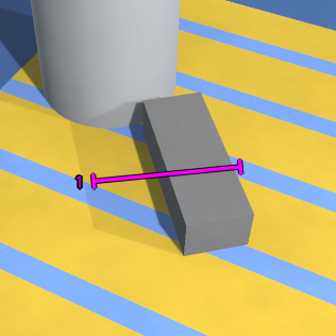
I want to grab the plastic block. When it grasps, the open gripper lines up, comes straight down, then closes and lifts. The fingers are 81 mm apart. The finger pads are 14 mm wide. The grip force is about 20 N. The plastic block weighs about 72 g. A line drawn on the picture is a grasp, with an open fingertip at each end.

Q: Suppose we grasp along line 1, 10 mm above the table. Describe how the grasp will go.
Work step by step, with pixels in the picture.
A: Open fingertips: (93, 181) and (240, 166)
Way in: clear.
The fingers overlap it by 14 mm from their tips.
Width at the pads: 33 mm
Once gripped, the pads press on it head-on.
Weight: about 72 g
Center of mass: (192, 168), 1 mm horizontally from the middle of where it's gripped
The pads can hold that.
Answer: It's held firmly, and lifts cleanly.
